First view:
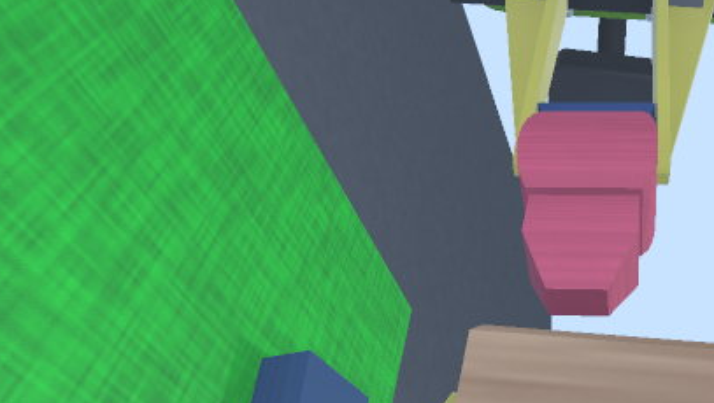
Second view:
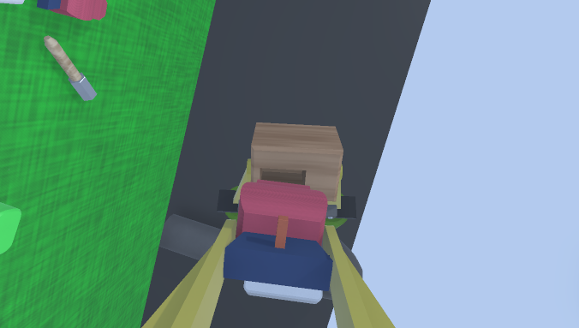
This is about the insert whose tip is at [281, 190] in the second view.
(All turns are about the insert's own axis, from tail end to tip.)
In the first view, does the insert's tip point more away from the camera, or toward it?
toward
